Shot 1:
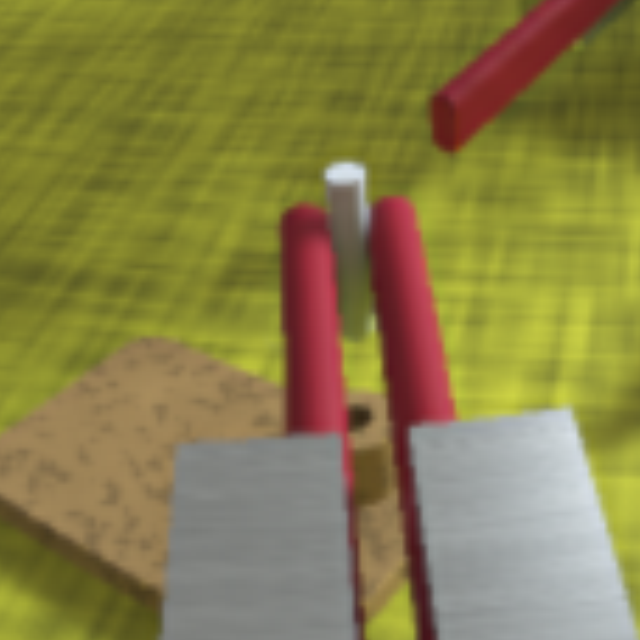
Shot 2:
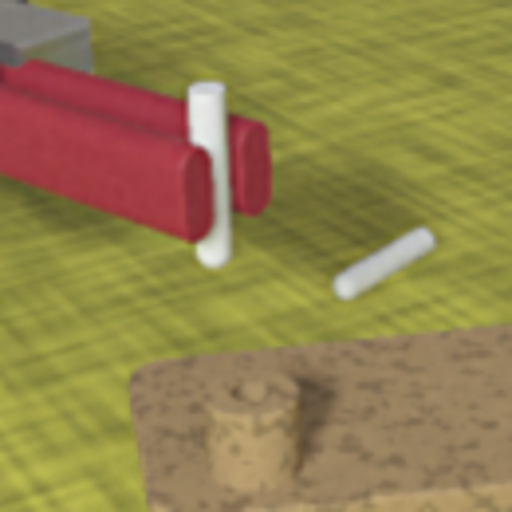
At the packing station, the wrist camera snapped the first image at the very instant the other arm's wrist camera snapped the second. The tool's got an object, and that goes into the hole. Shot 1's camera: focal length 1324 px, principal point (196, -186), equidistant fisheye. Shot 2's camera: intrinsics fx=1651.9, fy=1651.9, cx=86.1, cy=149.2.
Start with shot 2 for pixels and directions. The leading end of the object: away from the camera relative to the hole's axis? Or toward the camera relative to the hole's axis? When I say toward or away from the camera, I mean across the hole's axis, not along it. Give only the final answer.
Away
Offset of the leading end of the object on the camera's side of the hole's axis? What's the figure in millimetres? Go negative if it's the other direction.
-2.7
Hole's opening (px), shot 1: (352, 418)
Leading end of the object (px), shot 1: (356, 337)
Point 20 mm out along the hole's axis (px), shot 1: (346, 319)
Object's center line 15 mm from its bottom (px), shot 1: (350, 253)
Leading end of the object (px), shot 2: (215, 266)
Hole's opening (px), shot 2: (250, 392)
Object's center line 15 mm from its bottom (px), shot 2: (210, 174)
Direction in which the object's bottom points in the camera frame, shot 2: [0.07, 0.93, 0.36]
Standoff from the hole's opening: 20.2 mm
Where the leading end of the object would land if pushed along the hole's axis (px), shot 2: (222, 384)
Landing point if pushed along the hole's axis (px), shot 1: (361, 438)
